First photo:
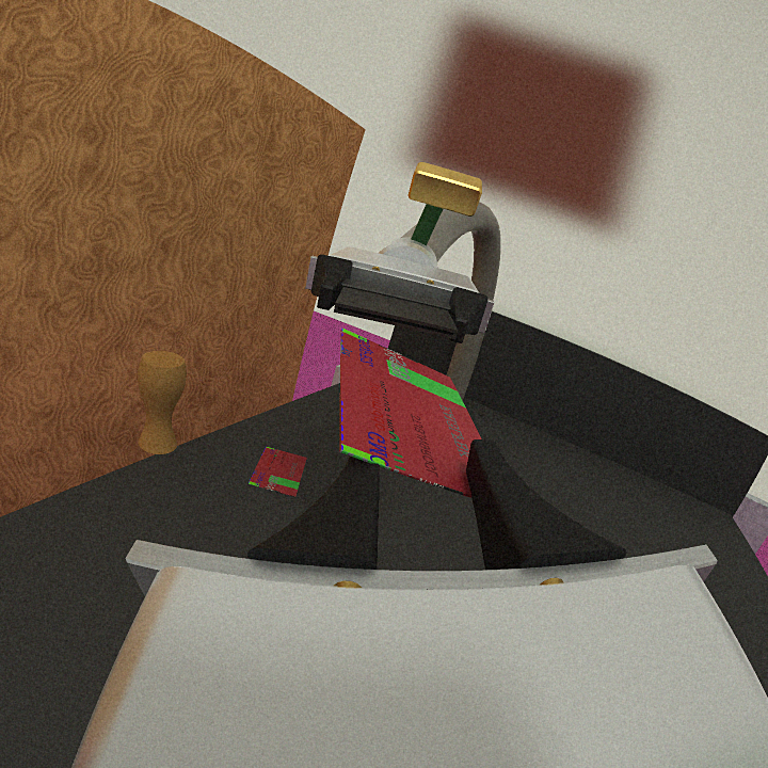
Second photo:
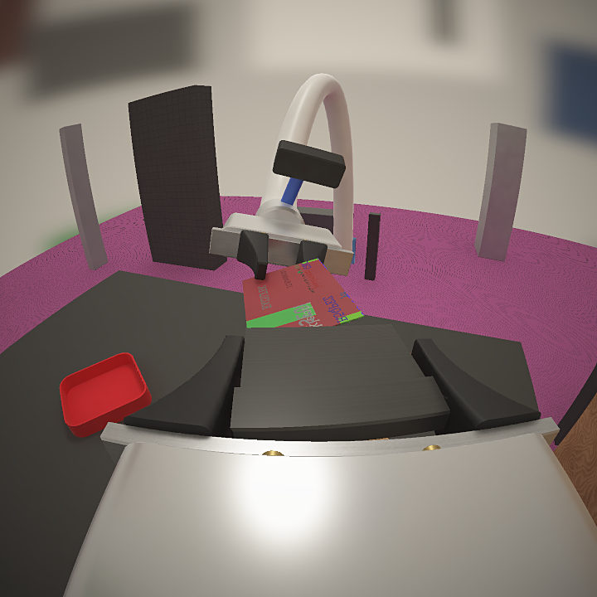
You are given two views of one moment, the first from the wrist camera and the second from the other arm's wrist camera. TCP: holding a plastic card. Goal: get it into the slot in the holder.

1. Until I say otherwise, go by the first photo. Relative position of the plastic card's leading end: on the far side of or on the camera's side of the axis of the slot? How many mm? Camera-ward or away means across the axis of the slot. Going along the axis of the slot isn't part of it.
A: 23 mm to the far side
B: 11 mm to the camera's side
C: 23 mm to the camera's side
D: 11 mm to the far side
D

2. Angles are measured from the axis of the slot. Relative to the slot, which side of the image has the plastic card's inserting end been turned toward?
Left

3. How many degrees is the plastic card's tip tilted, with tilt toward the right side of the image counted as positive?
-6°

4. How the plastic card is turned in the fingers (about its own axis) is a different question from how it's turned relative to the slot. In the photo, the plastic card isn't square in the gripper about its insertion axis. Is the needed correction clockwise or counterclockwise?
Counterclockwise

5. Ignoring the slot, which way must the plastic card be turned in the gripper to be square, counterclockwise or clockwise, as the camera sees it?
It must be turned counterclockwise in the gripper.

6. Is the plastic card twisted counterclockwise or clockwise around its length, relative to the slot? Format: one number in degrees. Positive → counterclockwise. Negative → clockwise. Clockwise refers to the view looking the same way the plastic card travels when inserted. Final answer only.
-15

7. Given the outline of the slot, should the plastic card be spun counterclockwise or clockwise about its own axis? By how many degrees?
Counterclockwise, 15 degrees

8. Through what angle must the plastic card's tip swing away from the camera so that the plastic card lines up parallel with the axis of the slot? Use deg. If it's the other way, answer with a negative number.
2

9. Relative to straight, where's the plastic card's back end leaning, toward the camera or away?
It's leaning away from the camera.
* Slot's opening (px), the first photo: (396, 320)
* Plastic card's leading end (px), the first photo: (397, 354)
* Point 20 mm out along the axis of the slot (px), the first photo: (397, 334)
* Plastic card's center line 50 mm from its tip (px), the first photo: (416, 413)
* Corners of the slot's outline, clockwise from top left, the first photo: (340, 307), (452, 332), (451, 335), (339, 310)
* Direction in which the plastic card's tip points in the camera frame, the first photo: [-0.09, -0.45, 0.89]
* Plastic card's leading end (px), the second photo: (308, 334)
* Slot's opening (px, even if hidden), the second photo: (320, 331)
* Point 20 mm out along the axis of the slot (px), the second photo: (314, 308)
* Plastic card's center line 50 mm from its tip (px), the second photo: (289, 290)
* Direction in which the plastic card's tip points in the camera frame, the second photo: [0.19, 0.41, -0.89]
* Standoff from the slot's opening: 15 mm
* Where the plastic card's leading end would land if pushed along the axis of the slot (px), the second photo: (312, 353)
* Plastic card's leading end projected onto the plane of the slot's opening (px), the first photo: (397, 342)
